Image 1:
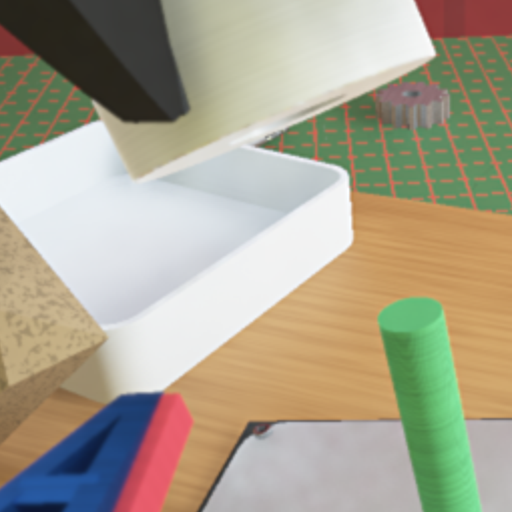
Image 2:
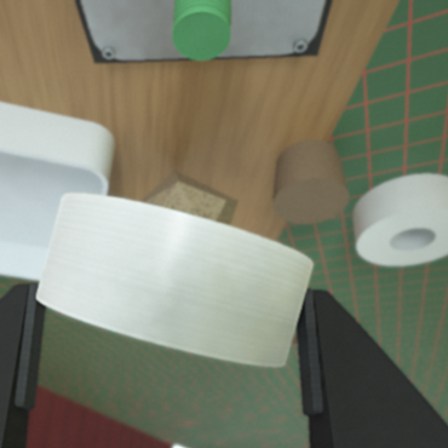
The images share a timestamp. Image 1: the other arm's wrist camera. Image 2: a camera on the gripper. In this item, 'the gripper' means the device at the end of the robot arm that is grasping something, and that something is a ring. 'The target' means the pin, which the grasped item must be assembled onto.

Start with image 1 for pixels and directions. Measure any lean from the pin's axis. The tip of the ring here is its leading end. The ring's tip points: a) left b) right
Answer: b
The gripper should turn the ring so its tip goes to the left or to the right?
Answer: So the tip goes to the left.
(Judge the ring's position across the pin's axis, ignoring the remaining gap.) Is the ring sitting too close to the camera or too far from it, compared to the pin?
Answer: Too far
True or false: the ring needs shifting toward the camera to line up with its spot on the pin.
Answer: True
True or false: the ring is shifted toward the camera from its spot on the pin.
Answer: False
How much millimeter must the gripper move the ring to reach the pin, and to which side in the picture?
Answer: 13.4 mm to the right
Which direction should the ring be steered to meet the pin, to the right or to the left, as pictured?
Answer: It should be steered to the right.
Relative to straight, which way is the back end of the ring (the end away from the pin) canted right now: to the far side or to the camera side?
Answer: Far side
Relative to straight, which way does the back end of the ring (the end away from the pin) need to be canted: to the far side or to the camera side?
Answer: Camera side
